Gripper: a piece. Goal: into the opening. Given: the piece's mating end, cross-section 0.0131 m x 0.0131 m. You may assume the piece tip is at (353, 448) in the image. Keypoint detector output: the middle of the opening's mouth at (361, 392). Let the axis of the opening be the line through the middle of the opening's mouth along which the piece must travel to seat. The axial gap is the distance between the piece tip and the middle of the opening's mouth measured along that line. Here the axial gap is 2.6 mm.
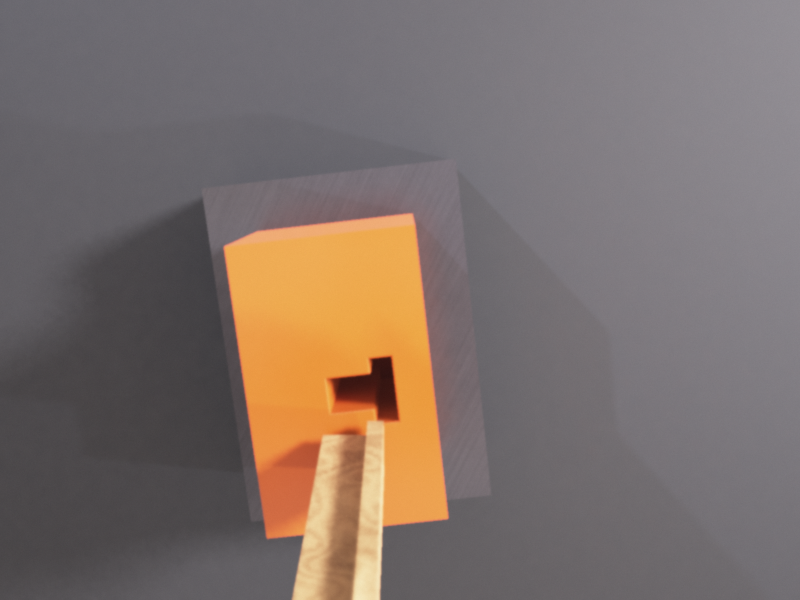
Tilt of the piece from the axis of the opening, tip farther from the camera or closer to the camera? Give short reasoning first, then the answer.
If it were straight, the piece would be seen about 18° from end-on
It's seen about 27° from end-on
Its rear end leans 27 - 18 = 9° farther from the camera, so its tip points closer to the camera
So: closer
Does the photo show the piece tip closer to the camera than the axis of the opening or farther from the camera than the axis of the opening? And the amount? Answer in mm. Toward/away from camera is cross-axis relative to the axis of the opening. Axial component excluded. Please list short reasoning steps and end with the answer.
Tip at (353, 448), opening at (361, 392)
Gap along the axis ≈ 2.6 mm
Pushed straight in, it lands at (354, 444)
Its miss has a component of 52.2 px farther from the camera
Scale that way ≈ 4.41 px/mm
Offset = 52.2 / 4.41 = 11.8 mm
So: farther, 11.8 mm
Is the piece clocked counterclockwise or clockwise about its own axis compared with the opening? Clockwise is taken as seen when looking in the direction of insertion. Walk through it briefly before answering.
Across its tip, its midline runs from (323, 448) to (383, 448)
Matched to the opening, that would run from (323, 451) to (383, 445)
So it's rolled about 7° clockwise
So: clockwise
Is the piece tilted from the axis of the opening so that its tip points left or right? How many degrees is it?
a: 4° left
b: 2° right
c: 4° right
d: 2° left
d
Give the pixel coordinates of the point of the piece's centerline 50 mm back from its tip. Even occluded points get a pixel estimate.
(338, 589)
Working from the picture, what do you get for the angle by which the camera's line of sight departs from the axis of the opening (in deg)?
15°
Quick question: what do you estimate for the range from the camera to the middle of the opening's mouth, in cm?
19.4 cm
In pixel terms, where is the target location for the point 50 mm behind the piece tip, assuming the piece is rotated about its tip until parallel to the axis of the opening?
(336, 546)
